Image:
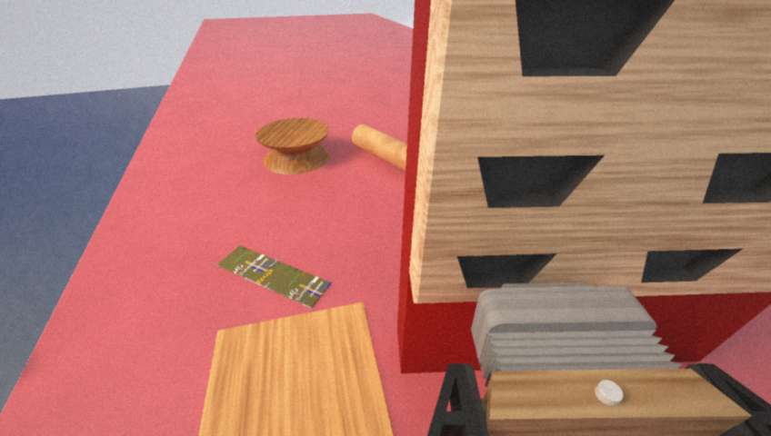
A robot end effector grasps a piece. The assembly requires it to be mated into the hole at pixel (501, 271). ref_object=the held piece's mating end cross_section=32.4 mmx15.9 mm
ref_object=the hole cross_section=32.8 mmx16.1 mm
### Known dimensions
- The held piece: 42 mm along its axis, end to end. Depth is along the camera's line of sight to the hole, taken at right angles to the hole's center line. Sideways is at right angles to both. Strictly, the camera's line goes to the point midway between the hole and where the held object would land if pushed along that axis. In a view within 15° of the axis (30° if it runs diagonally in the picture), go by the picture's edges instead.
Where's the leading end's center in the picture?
(538, 295)
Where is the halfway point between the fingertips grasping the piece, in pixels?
(572, 375)
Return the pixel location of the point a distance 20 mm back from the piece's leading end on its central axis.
(563, 349)
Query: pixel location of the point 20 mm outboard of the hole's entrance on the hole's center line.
(524, 324)
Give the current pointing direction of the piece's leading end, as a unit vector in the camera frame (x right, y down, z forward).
[0.00, -0.61, 0.80]
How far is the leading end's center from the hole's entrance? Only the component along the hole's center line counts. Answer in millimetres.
3 mm
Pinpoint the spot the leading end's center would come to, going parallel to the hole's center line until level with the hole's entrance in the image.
(534, 288)
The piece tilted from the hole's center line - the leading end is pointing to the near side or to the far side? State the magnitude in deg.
2° to the far side
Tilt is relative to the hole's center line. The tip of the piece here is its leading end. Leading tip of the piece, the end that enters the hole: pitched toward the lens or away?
Away
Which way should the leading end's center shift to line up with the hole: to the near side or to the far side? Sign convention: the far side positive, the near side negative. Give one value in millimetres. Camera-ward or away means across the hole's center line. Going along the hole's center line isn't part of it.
-15
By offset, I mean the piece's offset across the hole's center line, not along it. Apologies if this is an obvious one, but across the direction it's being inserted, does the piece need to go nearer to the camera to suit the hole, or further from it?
nearer
